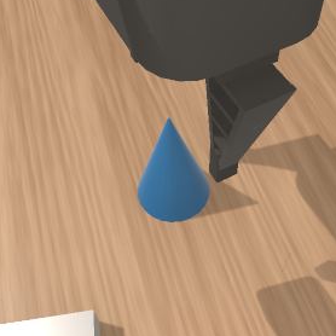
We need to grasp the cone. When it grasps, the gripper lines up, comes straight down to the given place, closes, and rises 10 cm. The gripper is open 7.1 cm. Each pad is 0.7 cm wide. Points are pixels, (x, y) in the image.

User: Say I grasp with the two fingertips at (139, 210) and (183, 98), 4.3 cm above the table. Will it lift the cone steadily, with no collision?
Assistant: Yes.
